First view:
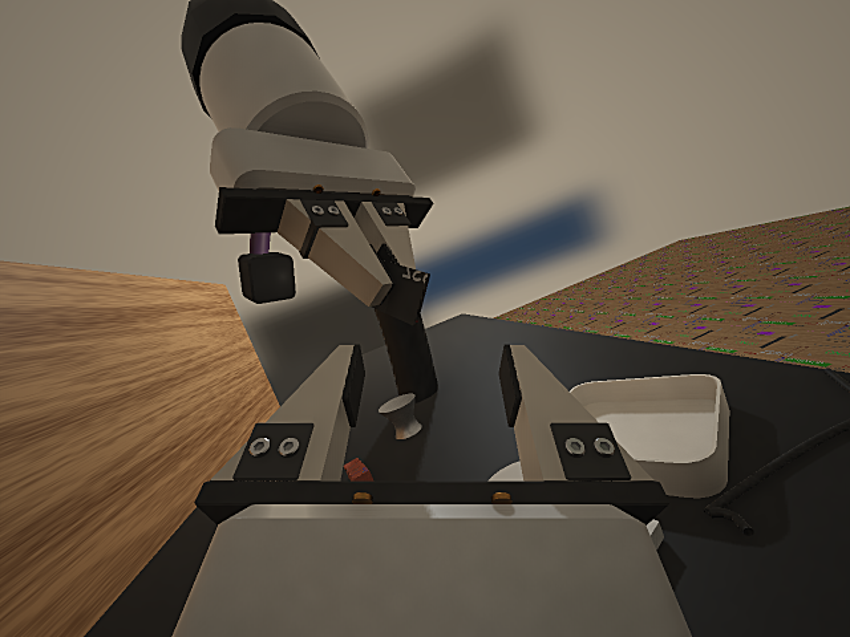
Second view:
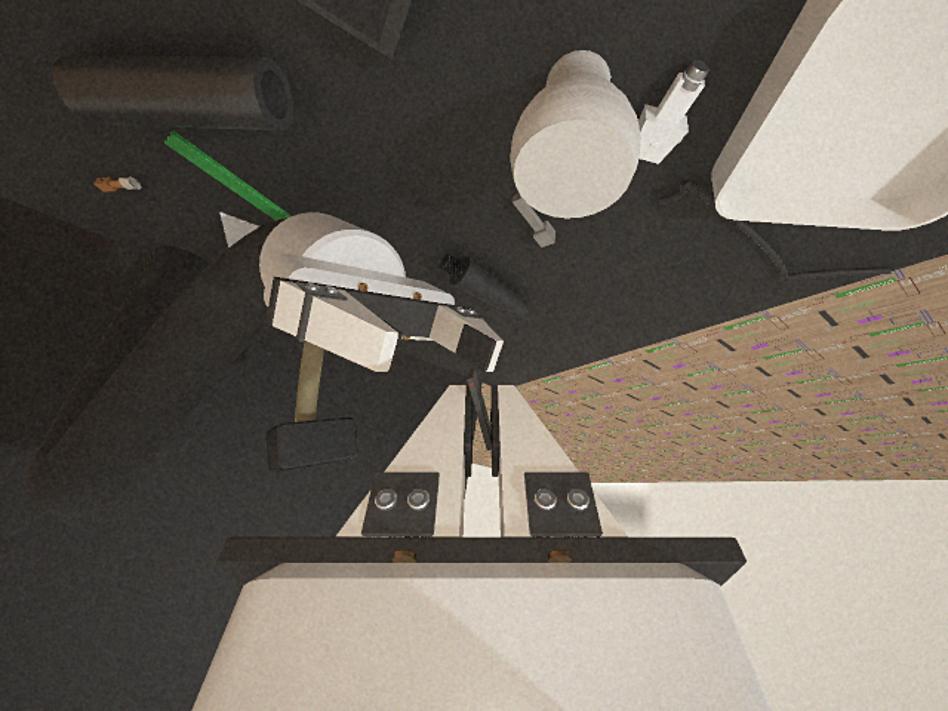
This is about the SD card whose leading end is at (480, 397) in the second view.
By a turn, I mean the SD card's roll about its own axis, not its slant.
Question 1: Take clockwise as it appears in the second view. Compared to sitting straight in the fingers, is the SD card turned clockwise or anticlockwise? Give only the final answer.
Anticlockwise

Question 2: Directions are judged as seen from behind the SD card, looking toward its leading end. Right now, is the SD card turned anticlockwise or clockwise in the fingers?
Anticlockwise

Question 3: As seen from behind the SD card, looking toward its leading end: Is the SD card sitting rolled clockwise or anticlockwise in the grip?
Anticlockwise

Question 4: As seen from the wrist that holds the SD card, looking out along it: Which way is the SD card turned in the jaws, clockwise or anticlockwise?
Anticlockwise
